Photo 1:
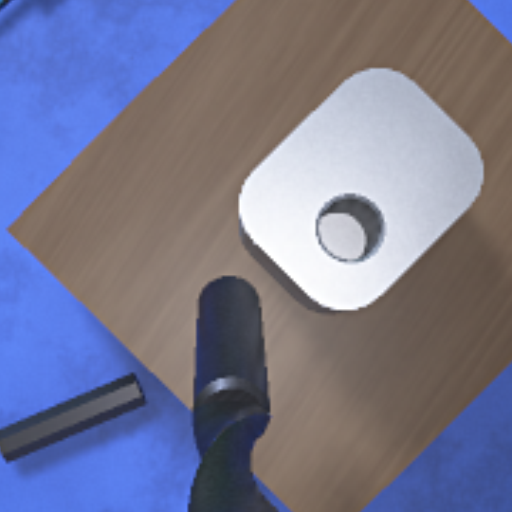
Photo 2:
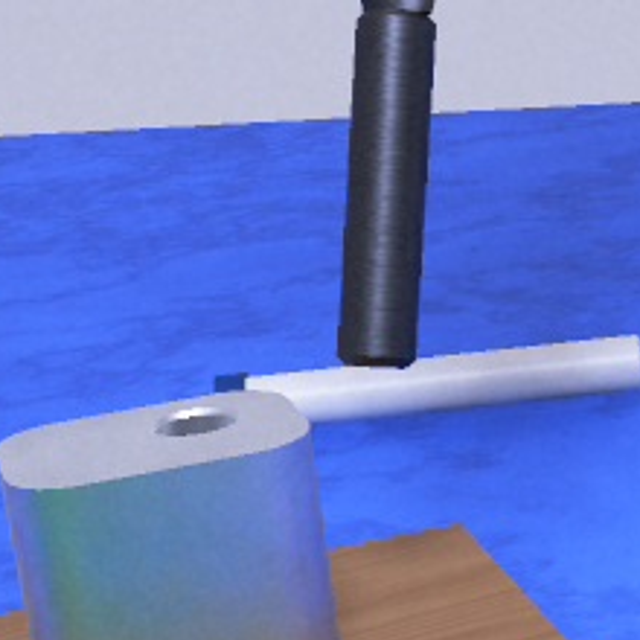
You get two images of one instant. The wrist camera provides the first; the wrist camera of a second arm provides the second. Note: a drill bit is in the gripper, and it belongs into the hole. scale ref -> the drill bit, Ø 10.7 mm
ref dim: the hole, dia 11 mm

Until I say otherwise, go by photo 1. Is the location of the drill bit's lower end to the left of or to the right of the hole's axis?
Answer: Left

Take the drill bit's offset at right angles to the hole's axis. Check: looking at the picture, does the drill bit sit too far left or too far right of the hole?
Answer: Too far left

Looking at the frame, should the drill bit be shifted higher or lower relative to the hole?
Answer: Higher

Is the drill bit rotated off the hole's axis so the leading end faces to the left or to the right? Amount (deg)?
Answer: Left, 1°

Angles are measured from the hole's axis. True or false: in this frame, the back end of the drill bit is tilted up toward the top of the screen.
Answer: False

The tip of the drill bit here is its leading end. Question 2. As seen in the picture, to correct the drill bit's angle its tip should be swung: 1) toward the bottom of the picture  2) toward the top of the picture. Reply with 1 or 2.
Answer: 1
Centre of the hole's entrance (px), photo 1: [350, 228]
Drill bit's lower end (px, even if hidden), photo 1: [229, 303]
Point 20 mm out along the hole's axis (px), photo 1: [362, 217]
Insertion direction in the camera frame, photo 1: [0.04, -0.14, 0.99]
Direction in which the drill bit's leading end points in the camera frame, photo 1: [0.03, -0.49, 0.87]
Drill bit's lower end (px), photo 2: [375, 366]
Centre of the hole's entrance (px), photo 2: [195, 421]
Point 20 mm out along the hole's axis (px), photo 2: [171, 276]
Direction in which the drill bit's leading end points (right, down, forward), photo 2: [-0.06, 0.99, 0.09]
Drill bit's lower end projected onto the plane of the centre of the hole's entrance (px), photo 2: [380, 399]
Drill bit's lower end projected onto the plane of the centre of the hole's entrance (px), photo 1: [229, 304]
